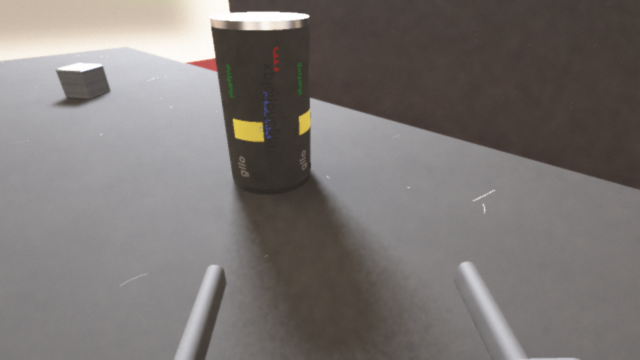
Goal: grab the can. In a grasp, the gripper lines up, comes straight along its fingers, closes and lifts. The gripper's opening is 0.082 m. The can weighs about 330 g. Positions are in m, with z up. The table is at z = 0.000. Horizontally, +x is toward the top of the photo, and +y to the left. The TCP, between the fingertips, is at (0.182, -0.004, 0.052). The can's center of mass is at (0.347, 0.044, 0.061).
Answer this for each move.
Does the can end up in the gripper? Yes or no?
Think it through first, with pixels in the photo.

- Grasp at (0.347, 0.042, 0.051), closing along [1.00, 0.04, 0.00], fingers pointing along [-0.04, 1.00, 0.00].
Open fingertips: (274, 101) and (265, 138)
Their height above the table: 0.051 m
Way in: clear.
The fingers overlap it by 0.031 m from their tips.
Width at the pads: 0.064 m
Once gripped, the pads press on it about 5° from head-on.
Weight: about 330 g
Center of mass: (267, 104)
The pads can hold that.
Answer: Yes
